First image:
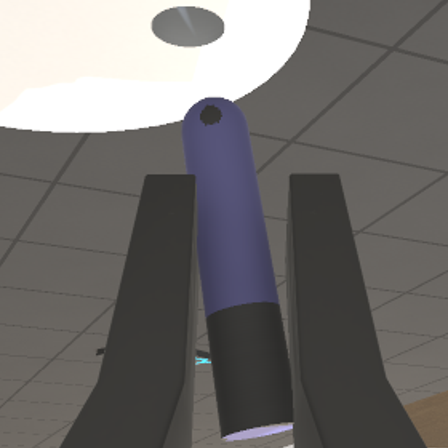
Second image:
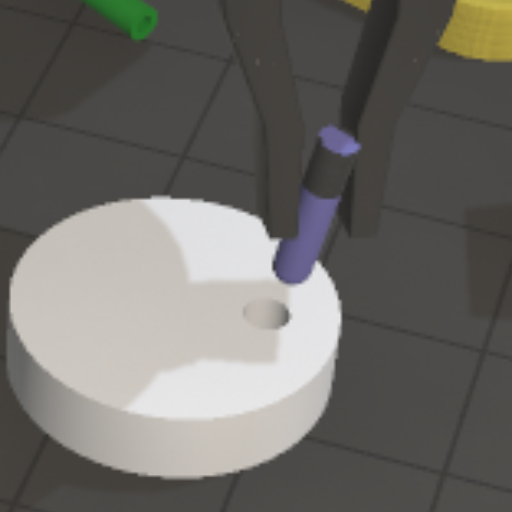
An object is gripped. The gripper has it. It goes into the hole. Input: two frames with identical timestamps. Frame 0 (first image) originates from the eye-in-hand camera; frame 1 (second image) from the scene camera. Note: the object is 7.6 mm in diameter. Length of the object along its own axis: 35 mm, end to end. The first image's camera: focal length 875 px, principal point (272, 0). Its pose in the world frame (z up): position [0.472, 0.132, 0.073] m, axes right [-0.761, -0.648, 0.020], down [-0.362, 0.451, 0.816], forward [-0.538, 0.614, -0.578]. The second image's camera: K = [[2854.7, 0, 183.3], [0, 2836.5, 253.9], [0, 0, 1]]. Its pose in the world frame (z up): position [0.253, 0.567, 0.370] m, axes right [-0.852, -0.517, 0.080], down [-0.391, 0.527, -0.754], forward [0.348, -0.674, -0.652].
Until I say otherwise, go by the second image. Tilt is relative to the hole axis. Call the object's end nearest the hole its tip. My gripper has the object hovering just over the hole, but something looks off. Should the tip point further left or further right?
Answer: Further right.
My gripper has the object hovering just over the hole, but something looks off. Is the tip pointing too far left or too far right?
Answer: Too far left.
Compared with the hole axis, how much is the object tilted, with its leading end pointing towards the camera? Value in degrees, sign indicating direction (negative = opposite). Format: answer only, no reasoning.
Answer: 0
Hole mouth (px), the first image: (188, 27)
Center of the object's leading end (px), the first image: (210, 100)
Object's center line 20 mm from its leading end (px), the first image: (237, 274)
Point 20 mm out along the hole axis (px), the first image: (181, 183)
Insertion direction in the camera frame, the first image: [-0.02, -0.82, 0.58]
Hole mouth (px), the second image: (266, 313)
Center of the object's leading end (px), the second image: (287, 279)
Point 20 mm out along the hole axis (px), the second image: (277, 233)
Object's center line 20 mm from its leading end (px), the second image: (316, 200)
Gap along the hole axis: 9.5 mm
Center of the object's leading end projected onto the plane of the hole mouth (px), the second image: (282, 316)
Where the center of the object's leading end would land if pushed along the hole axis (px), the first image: (211, 31)
